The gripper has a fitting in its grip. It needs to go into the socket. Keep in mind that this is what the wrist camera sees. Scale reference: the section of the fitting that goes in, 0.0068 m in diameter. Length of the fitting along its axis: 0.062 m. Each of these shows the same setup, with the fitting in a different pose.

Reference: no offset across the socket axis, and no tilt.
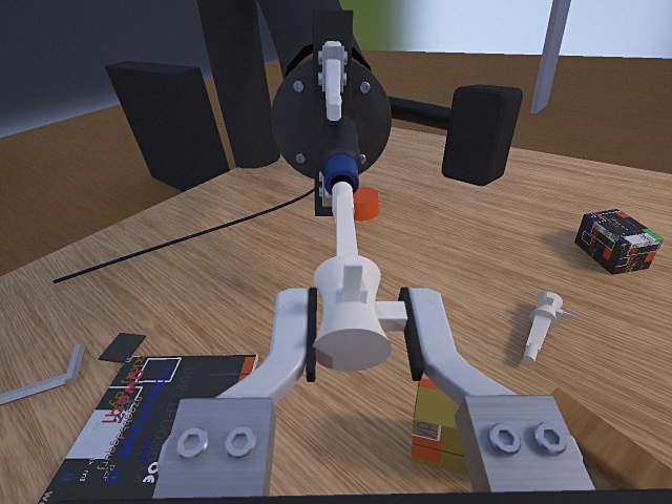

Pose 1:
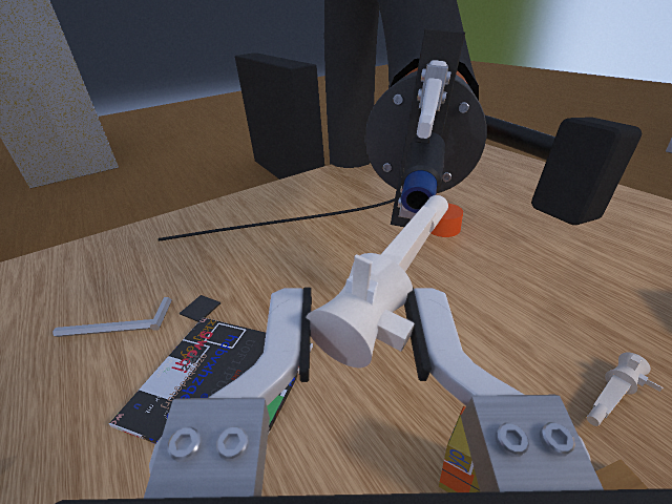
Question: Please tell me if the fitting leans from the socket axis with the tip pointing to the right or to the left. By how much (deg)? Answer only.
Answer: right, 17°
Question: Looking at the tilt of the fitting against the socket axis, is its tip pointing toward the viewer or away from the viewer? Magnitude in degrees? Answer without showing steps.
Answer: away, 1°
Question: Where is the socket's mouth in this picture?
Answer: (417,200)

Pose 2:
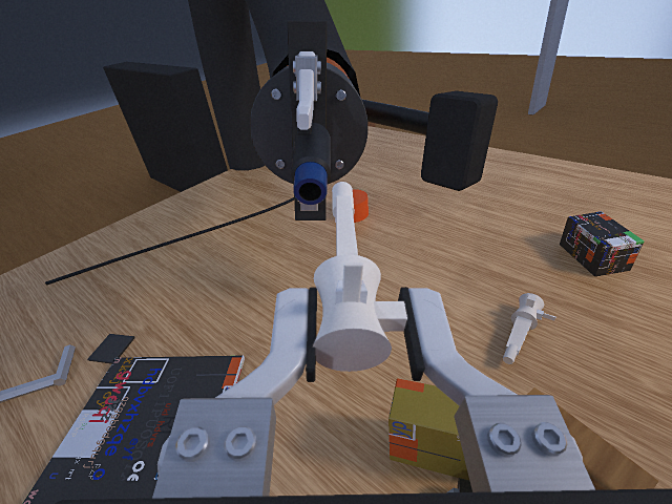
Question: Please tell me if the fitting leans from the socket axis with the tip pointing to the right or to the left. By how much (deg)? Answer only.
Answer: 0°
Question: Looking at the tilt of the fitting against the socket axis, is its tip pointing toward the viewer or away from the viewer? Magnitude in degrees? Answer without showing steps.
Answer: 0°
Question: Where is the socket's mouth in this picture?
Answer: (310,192)

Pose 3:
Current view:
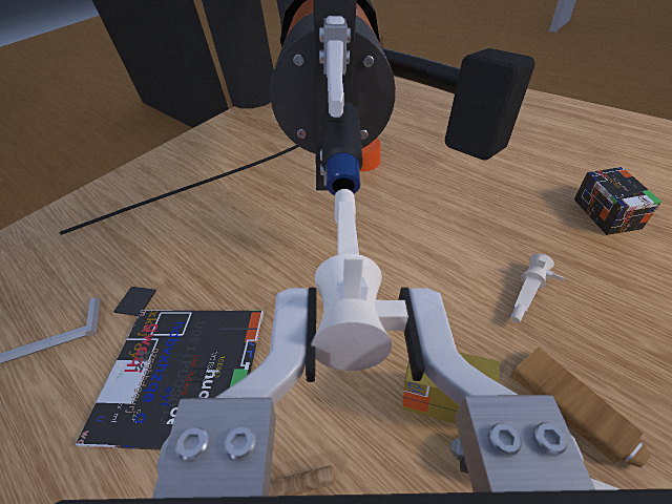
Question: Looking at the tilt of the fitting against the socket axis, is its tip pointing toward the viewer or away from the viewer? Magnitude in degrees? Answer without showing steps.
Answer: away, 15°
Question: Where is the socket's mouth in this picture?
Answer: (343,186)

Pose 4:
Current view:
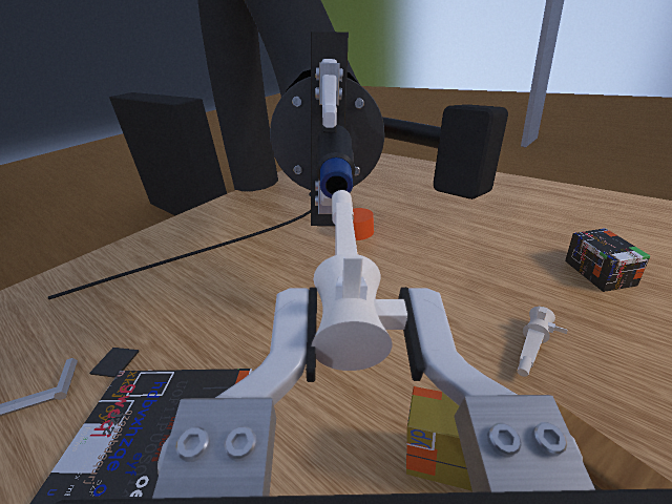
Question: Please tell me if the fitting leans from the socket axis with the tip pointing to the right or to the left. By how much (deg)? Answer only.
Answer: 0°
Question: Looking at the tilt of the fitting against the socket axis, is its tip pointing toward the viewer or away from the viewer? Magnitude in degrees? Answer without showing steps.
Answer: 0°
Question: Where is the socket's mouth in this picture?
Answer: (336,185)

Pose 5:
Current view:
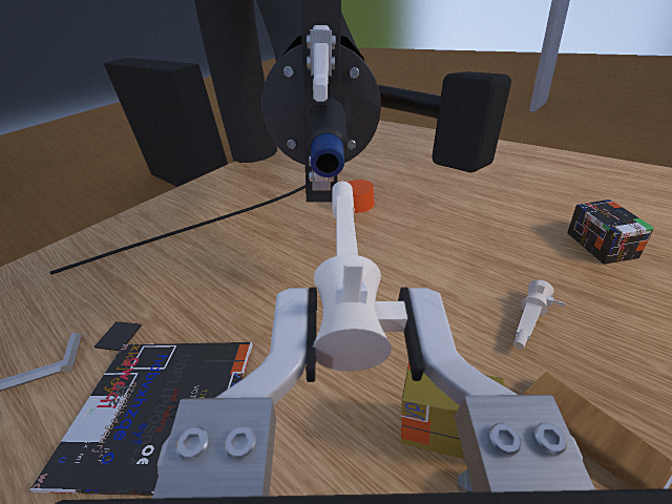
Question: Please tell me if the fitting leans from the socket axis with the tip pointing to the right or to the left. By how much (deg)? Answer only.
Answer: 0°
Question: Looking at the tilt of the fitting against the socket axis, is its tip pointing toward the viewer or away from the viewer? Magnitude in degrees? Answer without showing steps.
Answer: 0°
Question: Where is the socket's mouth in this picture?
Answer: (327,163)

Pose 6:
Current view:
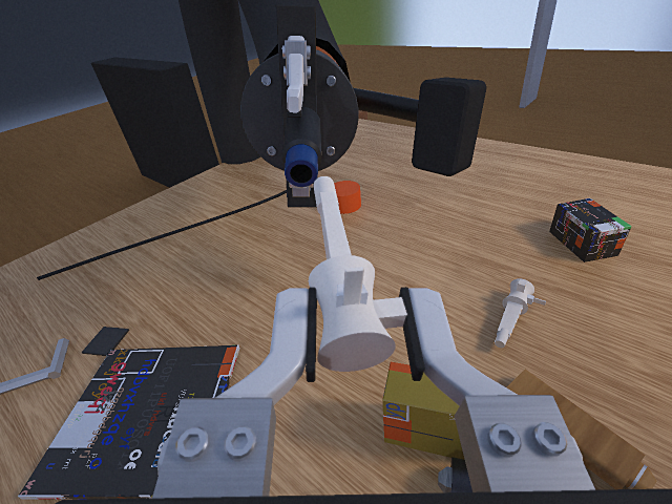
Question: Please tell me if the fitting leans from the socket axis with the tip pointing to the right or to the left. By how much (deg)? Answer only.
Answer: left, 6°
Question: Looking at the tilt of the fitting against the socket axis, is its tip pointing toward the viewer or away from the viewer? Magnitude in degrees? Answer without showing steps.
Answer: toward, 3°
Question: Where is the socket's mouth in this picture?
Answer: (301,173)

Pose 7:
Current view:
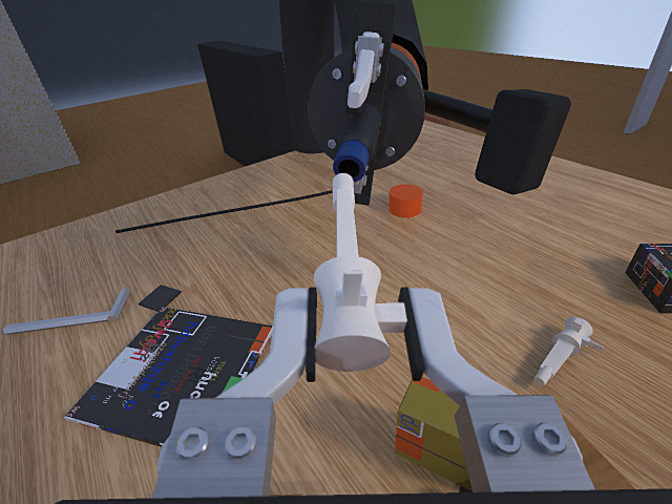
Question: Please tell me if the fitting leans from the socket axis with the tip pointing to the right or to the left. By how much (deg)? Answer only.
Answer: left, 13°
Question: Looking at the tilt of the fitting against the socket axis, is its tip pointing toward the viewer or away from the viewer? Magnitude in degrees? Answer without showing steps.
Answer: toward, 1°
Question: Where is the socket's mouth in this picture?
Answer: (348,169)
